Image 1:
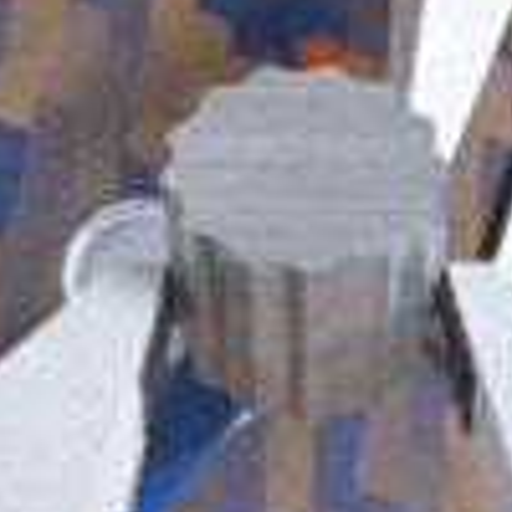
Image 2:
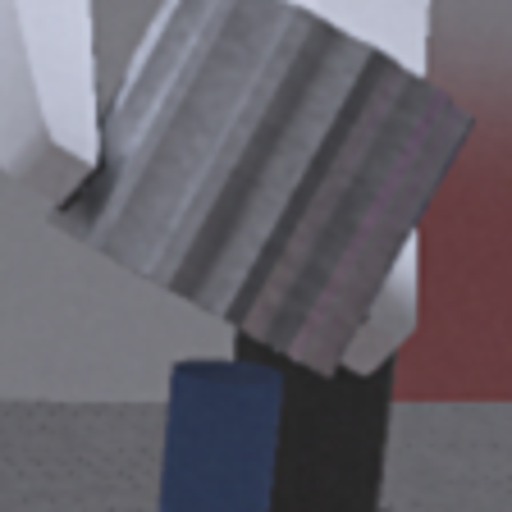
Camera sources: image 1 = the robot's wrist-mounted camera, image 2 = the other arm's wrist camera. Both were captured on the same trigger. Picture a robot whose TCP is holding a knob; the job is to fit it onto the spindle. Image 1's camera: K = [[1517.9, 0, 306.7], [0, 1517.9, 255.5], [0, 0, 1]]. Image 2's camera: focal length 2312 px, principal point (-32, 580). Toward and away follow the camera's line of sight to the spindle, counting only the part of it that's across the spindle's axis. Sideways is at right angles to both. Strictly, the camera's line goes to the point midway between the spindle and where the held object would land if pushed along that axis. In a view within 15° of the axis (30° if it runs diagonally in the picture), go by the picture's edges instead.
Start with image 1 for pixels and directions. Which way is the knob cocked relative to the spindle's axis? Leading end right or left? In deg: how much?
right, 23 degrees

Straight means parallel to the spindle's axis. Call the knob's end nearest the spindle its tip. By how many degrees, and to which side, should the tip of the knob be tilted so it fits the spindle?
23° to the left

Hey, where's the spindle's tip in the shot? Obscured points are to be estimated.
(246, 337)

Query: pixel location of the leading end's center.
(306, 317)

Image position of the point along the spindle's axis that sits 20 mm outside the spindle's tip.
(336, 218)

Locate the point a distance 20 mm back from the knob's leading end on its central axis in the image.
(306, 176)

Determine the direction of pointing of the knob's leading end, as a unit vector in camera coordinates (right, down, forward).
[0.00, 0.66, 0.75]

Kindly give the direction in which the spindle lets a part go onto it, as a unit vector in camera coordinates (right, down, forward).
[-0.44, 0.58, 0.69]

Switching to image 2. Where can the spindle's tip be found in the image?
(226, 371)

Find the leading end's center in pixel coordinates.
(188, 299)

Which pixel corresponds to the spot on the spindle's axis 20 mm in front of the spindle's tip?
(253, 114)

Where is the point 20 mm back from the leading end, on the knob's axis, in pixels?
(316, 68)

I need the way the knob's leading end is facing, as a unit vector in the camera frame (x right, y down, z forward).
[-0.48, 0.87, 0.14]

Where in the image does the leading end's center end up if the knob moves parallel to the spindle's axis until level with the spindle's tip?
(181, 371)

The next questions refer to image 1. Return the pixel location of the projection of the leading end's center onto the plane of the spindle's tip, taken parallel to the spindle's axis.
(281, 348)

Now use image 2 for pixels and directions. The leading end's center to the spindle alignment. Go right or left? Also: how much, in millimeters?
right, 3.6 mm

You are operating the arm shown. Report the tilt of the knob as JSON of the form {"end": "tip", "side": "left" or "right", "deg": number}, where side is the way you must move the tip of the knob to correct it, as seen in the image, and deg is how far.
{"end": "tip", "side": "right", "deg": 24}

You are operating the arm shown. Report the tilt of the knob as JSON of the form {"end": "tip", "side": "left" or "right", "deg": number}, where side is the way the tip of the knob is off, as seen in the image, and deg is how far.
{"end": "tip", "side": "left", "deg": 24}
